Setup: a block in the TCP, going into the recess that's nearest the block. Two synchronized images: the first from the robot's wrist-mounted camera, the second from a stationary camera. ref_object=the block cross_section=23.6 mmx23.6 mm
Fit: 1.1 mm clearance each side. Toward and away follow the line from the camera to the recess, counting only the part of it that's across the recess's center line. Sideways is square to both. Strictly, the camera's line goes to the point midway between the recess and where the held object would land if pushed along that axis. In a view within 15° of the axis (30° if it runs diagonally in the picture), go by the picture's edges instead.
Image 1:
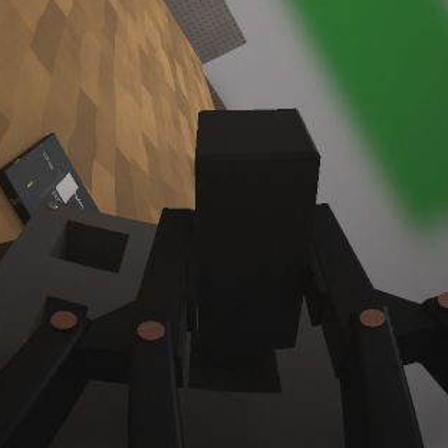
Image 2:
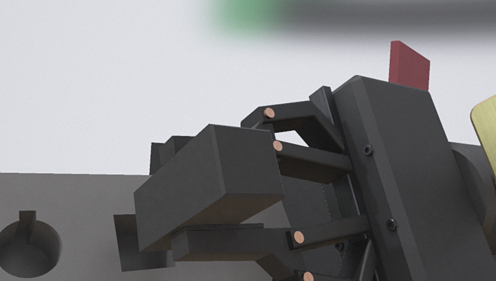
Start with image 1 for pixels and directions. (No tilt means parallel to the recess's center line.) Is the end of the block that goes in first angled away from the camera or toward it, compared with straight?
away

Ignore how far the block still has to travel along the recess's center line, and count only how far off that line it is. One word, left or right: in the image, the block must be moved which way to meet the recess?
right

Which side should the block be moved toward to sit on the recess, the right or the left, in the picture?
right

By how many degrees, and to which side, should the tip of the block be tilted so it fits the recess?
9° to the left

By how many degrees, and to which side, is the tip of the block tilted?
9° to the right
